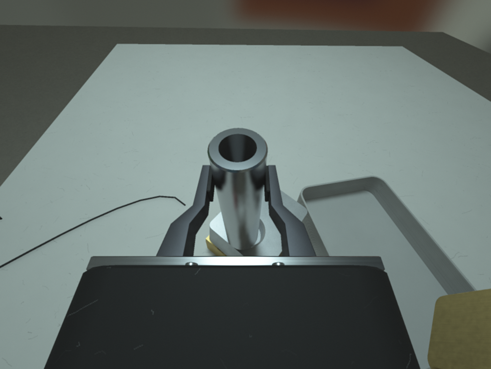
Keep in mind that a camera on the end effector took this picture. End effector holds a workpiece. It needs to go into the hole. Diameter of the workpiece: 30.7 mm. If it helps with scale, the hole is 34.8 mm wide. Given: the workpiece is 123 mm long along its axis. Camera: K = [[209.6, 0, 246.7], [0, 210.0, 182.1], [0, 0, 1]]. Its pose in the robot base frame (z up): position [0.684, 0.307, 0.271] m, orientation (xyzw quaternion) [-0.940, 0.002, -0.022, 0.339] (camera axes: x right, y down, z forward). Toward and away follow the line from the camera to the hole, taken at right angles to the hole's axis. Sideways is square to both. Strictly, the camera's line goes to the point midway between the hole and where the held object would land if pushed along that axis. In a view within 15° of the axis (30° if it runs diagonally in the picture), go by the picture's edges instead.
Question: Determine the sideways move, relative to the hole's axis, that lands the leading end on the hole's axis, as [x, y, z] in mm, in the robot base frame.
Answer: [7.5, 10.3, 0.1]
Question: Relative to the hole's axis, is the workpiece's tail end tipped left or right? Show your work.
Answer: Leading end at (242, 234)
50 mm back along its center line: (241, 211)
If it were straight, that would be at (251, 211)
The difference has a component of 9.2 px left
At about 1.26 px/mm, that's 9.2 / 1.26 = 7.3 mm
Its tail end leans asin(7.3 / 50) = 8° that way, so its leading end points right
Answer: Left
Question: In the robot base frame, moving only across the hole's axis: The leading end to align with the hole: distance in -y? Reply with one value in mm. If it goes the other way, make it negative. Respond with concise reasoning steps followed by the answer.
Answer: Move right ≈ 3.2 mm, along [0.92, -0.36, -0.14]
Move away from the camera ≈ 12.4 mm, along [0.37, 0.93, 0.04]
y: 3.2 × -0.36 + 12.4 × 0.93 = 10.4 mm
Answer: -10.4
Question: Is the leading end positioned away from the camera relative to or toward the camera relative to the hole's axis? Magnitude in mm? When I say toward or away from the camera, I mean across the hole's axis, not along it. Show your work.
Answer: Leading end at (242, 234), hole at (247, 229)
Gap along the axis ≈ 12.2 mm
Pushed straight in, it lands at (240, 238)
Its miss has a component of 11.2 px toward the camera
Scale that way ≈ 0.9 px/mm
Offset = 11.2 / 0.9 = 12.4 mm
Answer: 12.4 mm toward
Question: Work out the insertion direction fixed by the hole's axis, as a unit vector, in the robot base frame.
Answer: [-0.12, 0.09, -0.99]
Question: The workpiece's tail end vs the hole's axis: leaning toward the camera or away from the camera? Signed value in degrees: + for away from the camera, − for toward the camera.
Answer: -4
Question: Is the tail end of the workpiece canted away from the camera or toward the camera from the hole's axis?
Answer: Toward
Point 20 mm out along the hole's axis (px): (250, 221)
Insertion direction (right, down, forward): [-0.16, 0.56, 0.81]
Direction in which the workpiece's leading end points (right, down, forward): [0.00, 0.56, 0.83]
